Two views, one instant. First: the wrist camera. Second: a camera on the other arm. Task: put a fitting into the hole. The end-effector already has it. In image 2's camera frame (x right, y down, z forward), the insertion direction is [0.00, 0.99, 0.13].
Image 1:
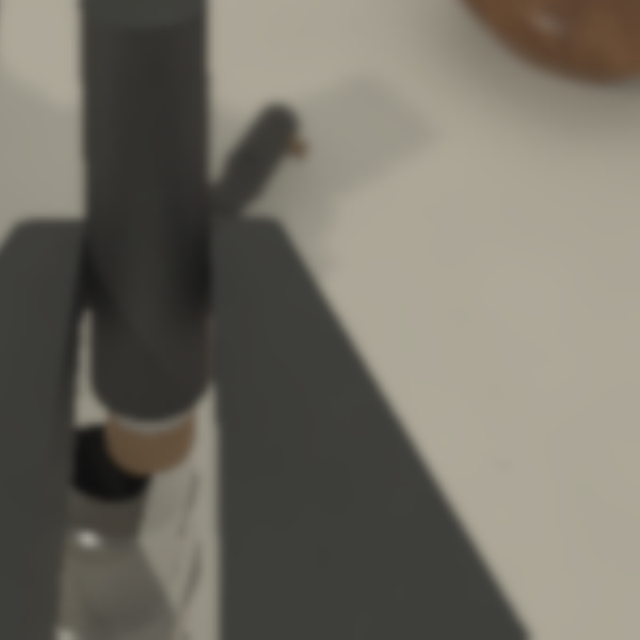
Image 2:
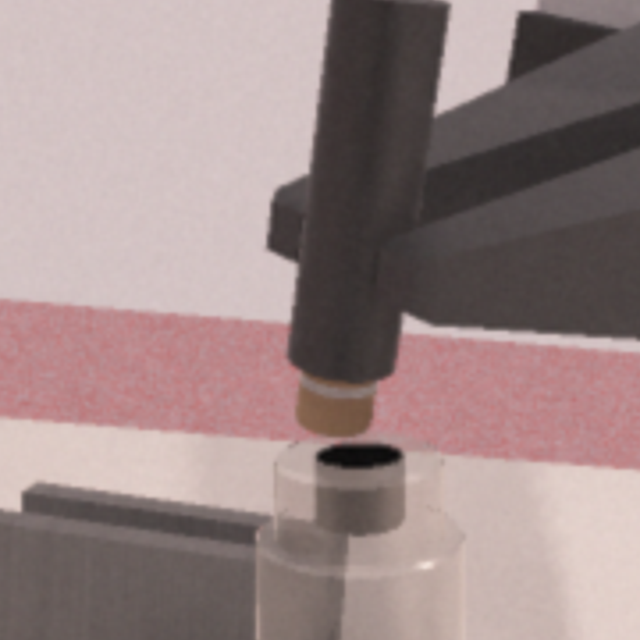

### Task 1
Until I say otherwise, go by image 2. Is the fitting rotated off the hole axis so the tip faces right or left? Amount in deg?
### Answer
Left, 8 deg

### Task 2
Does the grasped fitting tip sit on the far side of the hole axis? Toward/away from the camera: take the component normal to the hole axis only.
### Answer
Yes

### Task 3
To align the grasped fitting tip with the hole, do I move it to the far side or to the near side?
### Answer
Near side

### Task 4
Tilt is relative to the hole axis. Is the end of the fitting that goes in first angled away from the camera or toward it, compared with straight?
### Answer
away

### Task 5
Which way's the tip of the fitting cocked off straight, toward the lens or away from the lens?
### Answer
Away
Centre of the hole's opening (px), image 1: [105, 461]
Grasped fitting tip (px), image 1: [151, 441]
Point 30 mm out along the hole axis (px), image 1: [192, 77]
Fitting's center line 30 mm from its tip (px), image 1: [144, 42]
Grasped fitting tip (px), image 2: [333, 421]
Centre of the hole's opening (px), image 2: [359, 455]
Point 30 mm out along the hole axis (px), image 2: [357, 61]
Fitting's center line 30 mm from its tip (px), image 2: [385, 39]
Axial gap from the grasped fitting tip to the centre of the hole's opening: 2.2 mm
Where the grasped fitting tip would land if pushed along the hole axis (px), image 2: [333, 447]
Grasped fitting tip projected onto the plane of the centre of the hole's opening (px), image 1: [145, 467]
